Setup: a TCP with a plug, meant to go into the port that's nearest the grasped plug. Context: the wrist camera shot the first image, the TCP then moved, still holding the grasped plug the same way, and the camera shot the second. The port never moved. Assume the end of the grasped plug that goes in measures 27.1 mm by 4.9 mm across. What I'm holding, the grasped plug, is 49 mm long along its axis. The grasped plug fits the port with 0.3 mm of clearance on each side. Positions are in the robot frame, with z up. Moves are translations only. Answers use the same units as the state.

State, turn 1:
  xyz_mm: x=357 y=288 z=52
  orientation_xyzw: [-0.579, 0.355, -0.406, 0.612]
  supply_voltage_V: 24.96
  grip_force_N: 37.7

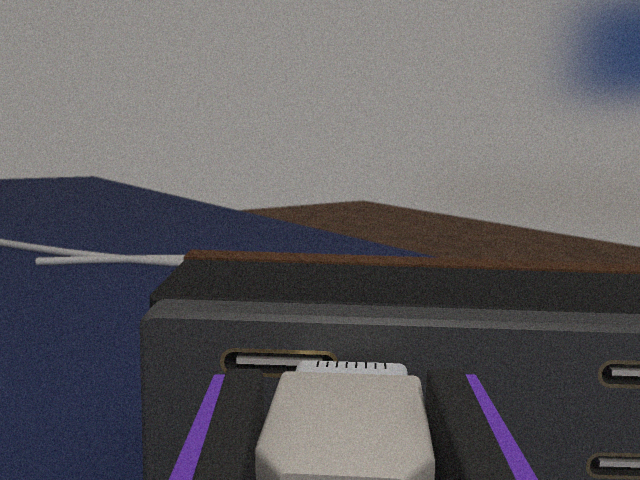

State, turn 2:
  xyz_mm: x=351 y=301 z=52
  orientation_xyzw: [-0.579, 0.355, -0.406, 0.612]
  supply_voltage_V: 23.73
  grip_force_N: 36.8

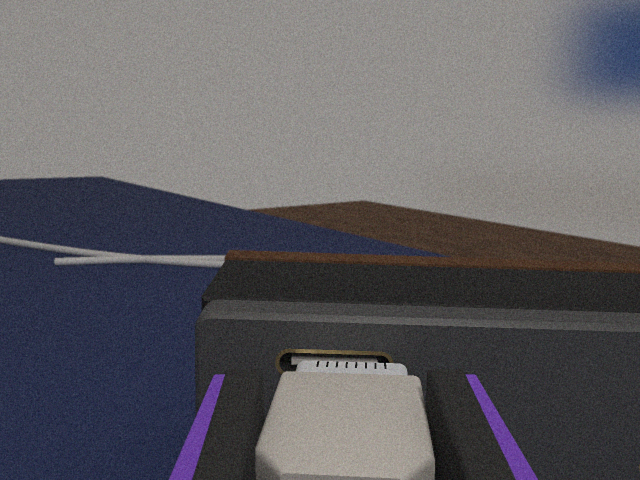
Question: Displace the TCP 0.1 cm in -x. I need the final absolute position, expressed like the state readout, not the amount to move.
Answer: x=350 y=301 z=52
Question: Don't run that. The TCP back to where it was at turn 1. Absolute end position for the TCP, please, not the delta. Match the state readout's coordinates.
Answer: x=357 y=288 z=52
